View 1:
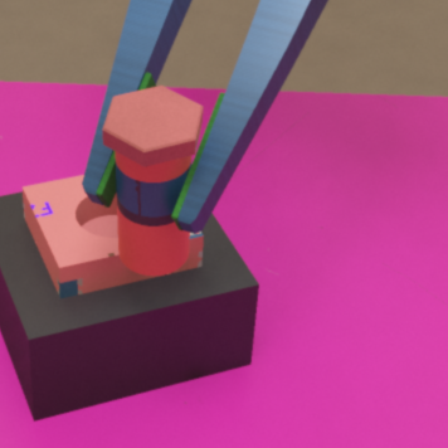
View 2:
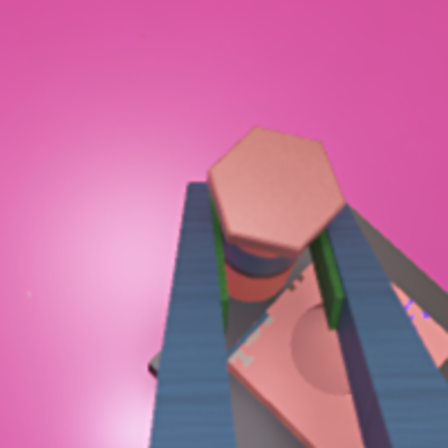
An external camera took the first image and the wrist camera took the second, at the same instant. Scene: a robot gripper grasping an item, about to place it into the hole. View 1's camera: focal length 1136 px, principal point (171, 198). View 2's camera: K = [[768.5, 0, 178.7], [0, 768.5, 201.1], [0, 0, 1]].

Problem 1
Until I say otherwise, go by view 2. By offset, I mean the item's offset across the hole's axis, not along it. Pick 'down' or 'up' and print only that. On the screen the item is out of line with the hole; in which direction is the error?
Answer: up
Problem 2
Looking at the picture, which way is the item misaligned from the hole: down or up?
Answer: Up
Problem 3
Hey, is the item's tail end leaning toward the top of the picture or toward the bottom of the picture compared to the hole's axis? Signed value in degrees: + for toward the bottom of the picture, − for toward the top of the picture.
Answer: -6
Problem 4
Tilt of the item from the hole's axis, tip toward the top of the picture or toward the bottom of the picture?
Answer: down
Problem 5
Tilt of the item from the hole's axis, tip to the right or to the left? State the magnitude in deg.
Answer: right, 1°
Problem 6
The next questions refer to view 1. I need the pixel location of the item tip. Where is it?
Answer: (153, 250)
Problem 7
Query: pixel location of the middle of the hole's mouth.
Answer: (113, 213)
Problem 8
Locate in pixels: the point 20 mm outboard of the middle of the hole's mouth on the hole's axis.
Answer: (113, 160)
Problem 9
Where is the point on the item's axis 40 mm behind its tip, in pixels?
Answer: (153, 142)
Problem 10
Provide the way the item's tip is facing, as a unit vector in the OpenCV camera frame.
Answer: [-0.01, 0.73, 0.68]
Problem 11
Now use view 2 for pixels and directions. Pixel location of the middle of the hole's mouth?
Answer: (336, 347)
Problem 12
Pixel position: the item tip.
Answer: (249, 263)
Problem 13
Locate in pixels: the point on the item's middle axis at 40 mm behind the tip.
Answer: (270, 202)
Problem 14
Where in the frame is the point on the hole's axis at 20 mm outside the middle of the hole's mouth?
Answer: (357, 338)
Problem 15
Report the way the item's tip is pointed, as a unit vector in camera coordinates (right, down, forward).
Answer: [-0.02, 0.38, 0.92]
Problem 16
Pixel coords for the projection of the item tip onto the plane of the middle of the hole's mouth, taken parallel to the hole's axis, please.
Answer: (245, 270)
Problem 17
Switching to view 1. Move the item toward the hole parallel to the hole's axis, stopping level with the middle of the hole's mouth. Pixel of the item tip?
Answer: (153, 273)
